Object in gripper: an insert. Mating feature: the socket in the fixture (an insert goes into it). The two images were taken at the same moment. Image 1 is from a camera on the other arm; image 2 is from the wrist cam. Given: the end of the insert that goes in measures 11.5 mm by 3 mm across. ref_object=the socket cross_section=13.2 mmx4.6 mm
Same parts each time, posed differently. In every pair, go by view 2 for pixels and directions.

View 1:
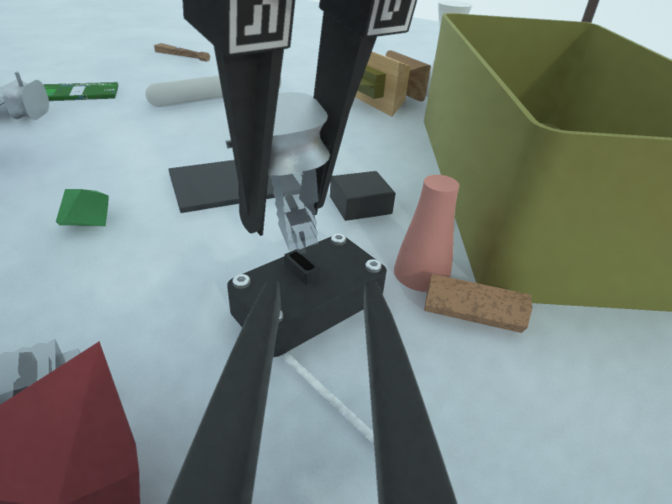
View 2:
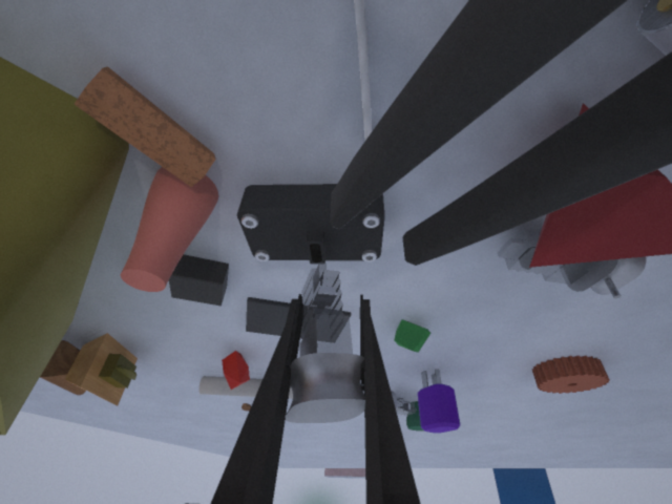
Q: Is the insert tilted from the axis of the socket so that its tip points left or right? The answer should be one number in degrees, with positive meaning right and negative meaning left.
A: -6.5
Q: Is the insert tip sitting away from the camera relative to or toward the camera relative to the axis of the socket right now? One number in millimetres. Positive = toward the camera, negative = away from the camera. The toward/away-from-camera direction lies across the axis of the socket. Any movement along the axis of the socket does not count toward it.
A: 1.5
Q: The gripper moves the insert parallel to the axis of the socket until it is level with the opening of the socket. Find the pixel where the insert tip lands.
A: (320, 251)

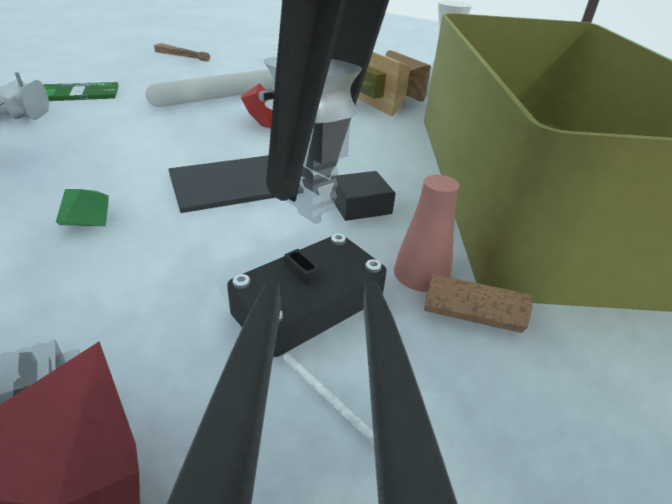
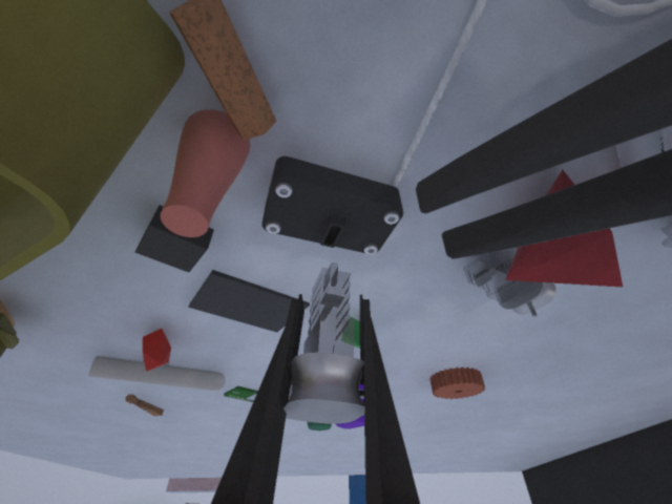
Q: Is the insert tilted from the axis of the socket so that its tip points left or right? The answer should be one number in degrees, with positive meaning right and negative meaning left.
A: 2.9
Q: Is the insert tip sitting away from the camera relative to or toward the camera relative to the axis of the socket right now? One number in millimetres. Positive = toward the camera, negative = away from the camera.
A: 2.7
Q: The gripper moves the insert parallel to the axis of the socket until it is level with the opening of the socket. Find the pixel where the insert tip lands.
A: (331, 231)

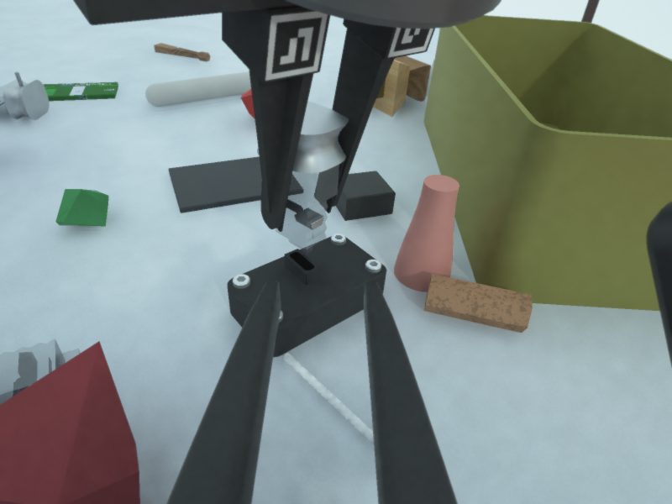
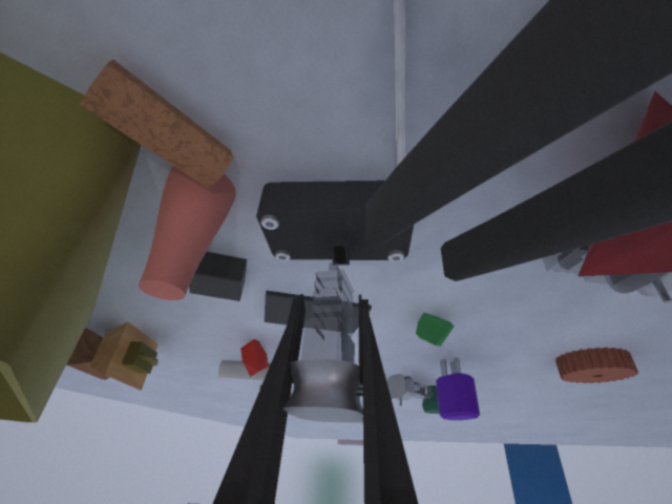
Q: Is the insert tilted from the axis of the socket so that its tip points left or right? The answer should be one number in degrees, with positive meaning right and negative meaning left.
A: 0.0
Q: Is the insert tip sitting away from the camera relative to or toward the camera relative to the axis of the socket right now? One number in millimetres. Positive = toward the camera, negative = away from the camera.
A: -3.2
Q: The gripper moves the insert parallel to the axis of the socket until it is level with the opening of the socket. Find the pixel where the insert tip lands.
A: (336, 259)

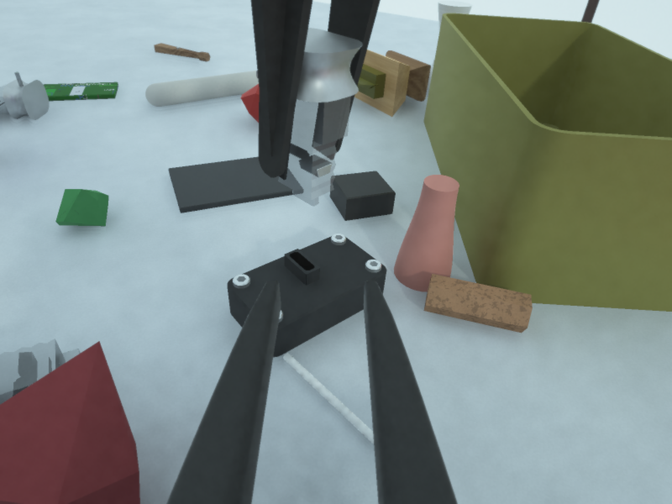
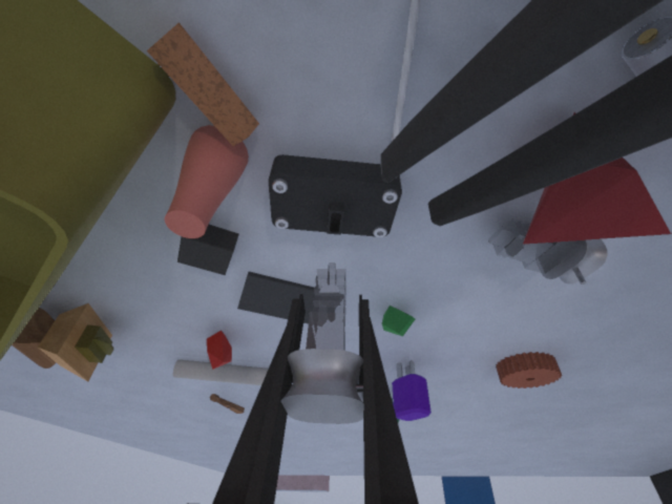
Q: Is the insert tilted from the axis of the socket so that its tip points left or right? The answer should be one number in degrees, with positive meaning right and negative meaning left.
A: 0.5
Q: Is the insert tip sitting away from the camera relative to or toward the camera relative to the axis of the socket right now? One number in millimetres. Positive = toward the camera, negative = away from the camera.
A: 1.7
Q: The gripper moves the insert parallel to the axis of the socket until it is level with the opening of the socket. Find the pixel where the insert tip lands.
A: (335, 220)
